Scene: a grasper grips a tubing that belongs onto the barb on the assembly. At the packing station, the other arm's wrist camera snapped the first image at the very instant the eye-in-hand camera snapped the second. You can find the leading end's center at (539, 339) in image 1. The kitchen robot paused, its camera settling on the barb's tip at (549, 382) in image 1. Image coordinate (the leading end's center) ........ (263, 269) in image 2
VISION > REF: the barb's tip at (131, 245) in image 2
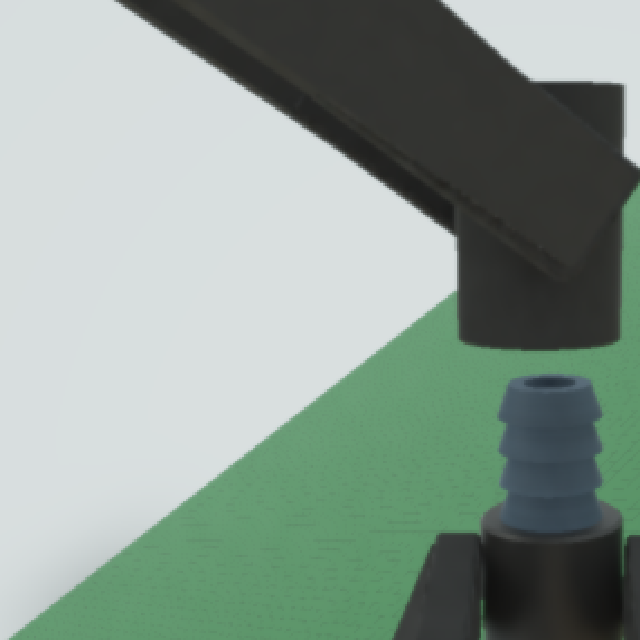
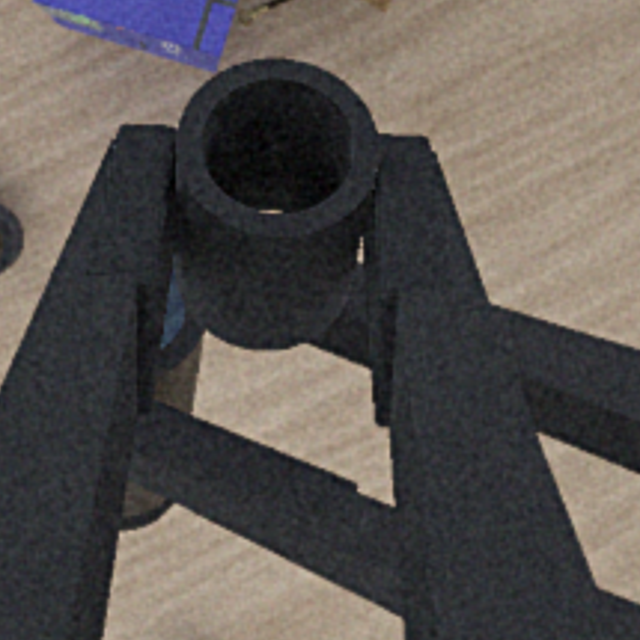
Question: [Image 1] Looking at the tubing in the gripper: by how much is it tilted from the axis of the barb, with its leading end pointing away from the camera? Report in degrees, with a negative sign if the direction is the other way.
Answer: -3

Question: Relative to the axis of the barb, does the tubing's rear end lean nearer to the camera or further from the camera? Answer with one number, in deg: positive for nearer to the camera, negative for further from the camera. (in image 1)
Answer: -3

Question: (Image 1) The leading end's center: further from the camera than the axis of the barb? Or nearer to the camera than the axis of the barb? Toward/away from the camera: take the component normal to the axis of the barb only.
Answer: Nearer

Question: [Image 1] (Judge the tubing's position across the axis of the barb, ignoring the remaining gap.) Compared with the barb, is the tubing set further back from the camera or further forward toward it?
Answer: Further forward
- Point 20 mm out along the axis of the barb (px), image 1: (547, 249)
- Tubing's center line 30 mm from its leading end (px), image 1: (539, 107)
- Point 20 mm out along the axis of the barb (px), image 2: (134, 180)
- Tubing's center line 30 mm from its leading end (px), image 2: (276, 156)
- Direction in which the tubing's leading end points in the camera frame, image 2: [0.00, 0.53, 0.85]
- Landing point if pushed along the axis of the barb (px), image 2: (256, 298)
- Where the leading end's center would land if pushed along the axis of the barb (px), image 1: (540, 411)

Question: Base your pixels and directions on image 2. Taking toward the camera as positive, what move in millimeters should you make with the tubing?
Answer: -5.2 mm

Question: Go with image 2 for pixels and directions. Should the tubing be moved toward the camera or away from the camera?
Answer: away from the camera
